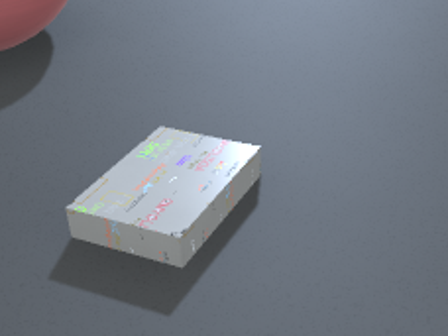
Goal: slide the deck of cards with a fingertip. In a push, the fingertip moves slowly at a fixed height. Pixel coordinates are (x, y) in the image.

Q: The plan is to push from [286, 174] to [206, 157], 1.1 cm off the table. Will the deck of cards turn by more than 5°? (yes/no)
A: yes
